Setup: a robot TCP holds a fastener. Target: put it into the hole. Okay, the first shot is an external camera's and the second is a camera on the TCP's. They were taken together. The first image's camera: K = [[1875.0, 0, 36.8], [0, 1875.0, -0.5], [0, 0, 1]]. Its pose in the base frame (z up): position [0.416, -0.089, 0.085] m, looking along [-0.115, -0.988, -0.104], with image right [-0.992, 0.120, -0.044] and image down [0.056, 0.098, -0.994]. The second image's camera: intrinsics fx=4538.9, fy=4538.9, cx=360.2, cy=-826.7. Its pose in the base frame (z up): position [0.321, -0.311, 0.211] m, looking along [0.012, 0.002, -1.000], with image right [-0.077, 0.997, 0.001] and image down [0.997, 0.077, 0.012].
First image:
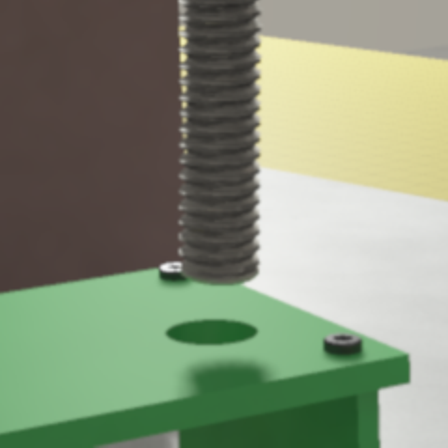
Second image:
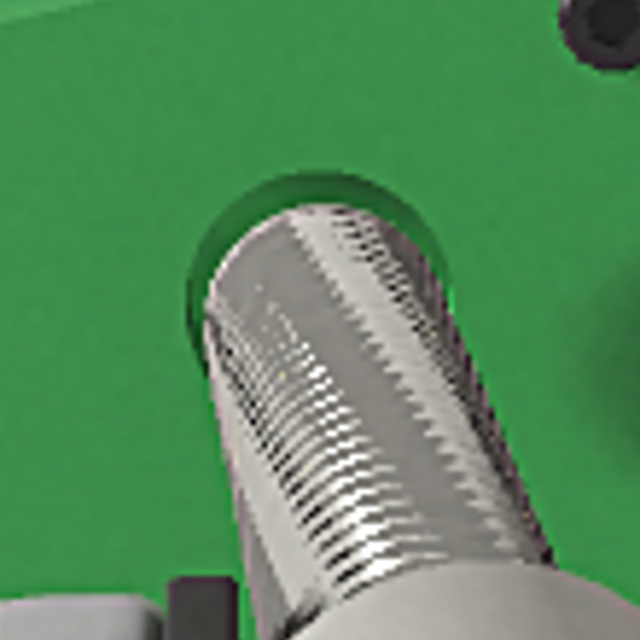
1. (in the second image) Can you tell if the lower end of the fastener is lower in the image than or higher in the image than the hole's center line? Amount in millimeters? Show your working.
Tip at (322, 320), hole at (319, 304)
Gap along the axis ≈ 7.2 mm
Pushed straight in, it lands at (323, 275)
Its miss has a component of 29.3 px up in the image
Scale that way ≈ 23.68 px/mm
Offset = 29.3 / 23.68 = 1.2 mm
=> Higher, 1.2 mm
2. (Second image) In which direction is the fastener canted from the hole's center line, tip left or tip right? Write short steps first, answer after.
Tip at (322, 320)
30 mm back along its center line: (389, 540)
If it were straight, that would be at (316, 555)
The difference has a component of 73.0 px right
At about 29.49 px/mm, that's 73.0 / 29.49 = 2.5 mm
Its rear end leans asin(2.5 / 30) = 5° that way, so its tip points left
=> Left
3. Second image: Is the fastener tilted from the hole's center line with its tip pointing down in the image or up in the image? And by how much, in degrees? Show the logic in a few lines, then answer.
Tip at (322, 320)
30 mm back along its center line: (389, 540)
If it were straight, that would be at (316, 555)
The difference has a component of 13.9 px up in the image
At about 29.37 px/mm, that's 13.9 / 29.37 = 0.5 mm
Its rear end leans asin(0.5 / 30) = 1° that way, so its tip points down in the image
=> Down, 1 deg
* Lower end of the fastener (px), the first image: (219, 273)
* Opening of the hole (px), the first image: (211, 332)
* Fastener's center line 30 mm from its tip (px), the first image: (221, 31)
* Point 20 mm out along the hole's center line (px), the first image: (205, 170)
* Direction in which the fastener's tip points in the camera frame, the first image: [0.01, 0.98, 0.18]
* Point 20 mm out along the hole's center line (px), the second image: (315, 443)
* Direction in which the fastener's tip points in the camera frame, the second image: [-0.08, 0.00, 1.00]
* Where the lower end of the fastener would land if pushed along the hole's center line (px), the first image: (221, 331)
